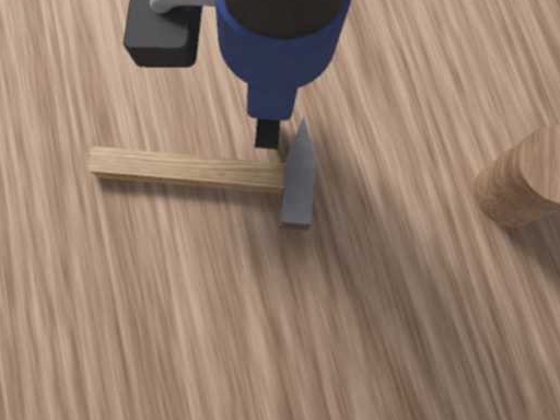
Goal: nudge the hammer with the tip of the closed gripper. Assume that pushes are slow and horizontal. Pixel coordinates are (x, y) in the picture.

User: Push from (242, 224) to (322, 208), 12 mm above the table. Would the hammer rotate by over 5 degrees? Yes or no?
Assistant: Yes
